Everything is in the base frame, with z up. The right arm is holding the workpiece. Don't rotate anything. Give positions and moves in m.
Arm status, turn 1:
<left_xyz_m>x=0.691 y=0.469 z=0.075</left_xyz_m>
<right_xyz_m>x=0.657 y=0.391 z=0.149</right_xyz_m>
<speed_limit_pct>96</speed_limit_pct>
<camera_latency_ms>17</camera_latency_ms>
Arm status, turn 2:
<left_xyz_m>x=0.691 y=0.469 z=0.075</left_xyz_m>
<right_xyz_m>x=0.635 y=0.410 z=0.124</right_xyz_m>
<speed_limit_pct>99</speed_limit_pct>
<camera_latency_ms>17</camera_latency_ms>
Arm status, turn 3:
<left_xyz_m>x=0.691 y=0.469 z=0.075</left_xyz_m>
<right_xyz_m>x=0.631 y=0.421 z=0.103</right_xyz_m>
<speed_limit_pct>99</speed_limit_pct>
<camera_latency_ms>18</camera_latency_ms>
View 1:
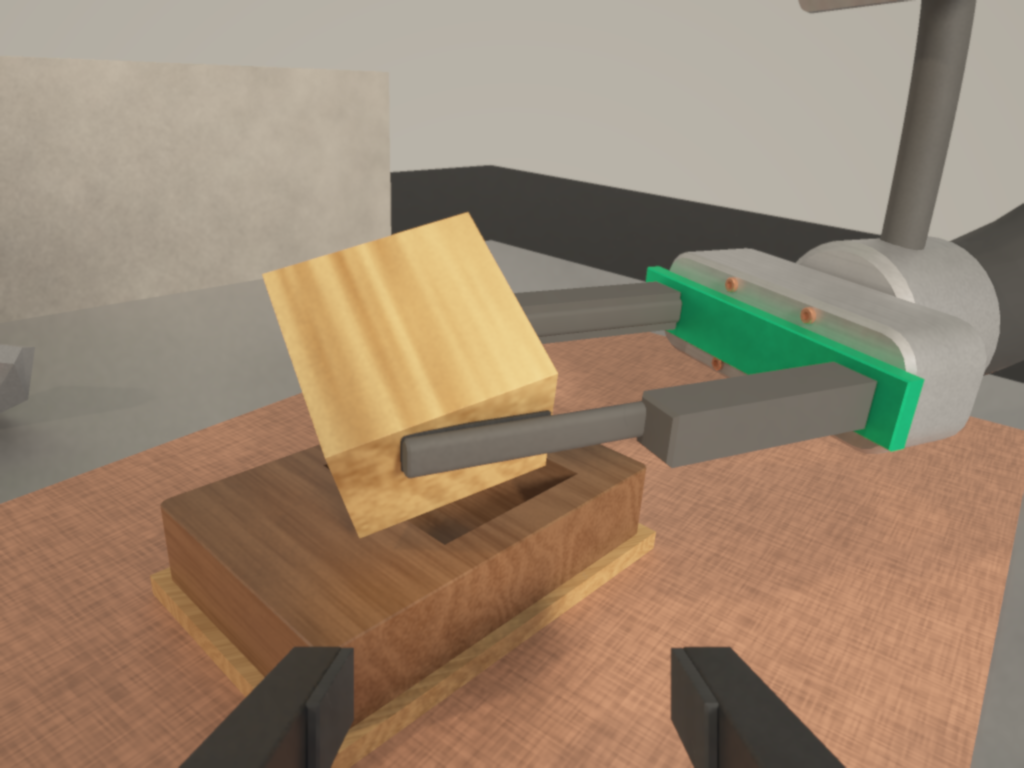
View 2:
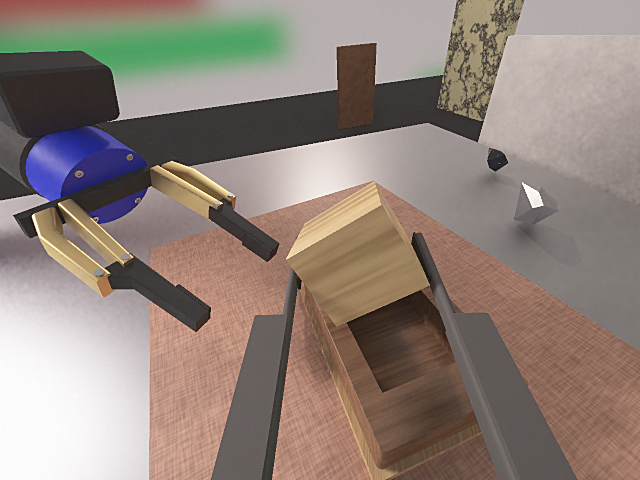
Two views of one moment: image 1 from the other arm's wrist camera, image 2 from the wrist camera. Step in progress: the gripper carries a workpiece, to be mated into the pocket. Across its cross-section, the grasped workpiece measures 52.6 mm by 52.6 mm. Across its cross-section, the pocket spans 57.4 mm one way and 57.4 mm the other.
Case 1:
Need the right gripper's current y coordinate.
0.421
